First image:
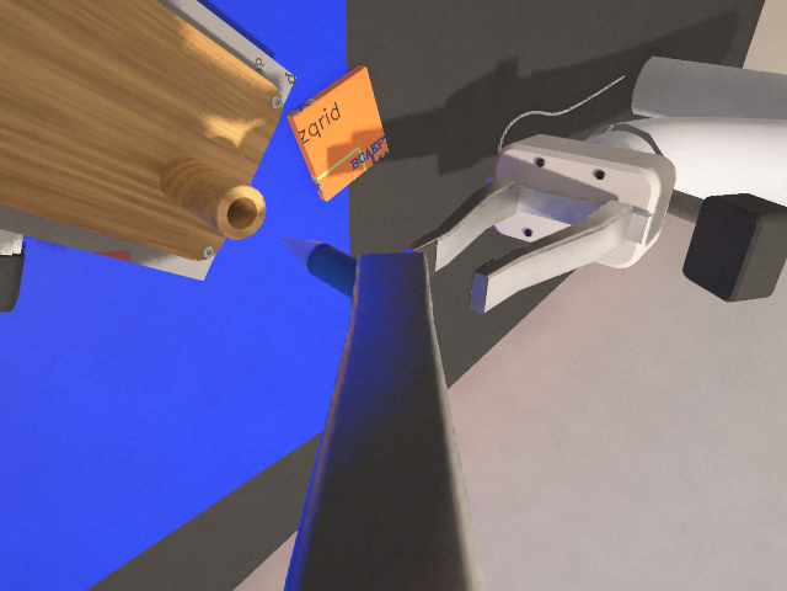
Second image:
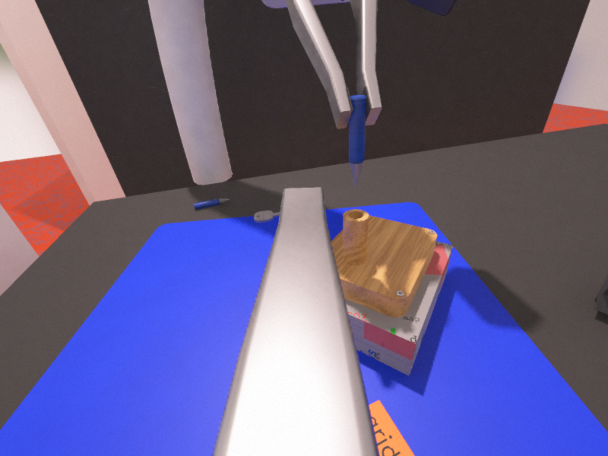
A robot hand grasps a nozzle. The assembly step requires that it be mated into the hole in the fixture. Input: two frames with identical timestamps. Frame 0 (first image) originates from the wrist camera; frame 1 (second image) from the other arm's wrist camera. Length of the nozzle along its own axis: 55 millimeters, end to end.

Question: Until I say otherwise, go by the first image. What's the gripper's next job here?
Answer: It's lined up and straight, so guide it straight in.
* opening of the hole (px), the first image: (242, 213)
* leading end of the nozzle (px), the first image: (285, 239)
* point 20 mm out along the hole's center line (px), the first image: (277, 234)
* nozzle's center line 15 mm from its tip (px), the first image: (316, 257)
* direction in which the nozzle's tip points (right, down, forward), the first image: [-0.72, -0.40, 0.57]
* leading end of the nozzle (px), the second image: (356, 184)
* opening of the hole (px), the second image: (355, 214)
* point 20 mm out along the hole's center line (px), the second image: (356, 189)
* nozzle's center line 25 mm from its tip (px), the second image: (356, 148)
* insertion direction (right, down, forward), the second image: [0.08, 0.84, 0.53]
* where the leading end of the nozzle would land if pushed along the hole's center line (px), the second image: (355, 214)
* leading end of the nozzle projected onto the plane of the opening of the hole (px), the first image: (242, 214)
